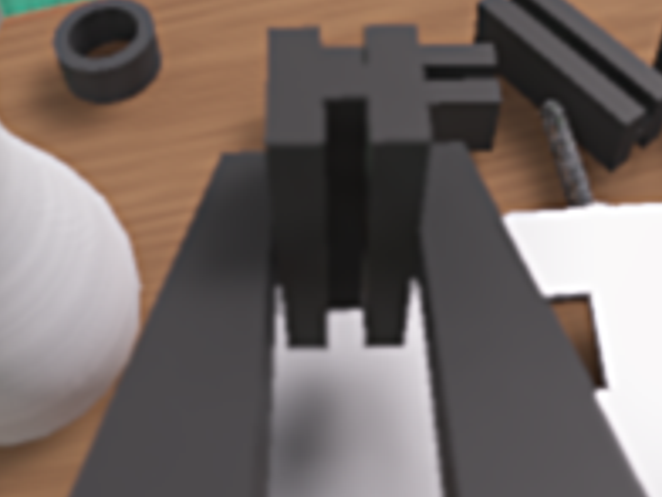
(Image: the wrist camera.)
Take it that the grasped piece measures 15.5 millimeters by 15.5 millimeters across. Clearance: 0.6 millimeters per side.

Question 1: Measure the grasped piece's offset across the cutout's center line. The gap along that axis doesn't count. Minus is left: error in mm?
-30 mm
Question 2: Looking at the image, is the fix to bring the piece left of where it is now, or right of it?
The fix is to bring it right.
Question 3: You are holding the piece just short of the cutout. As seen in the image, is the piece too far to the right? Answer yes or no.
No
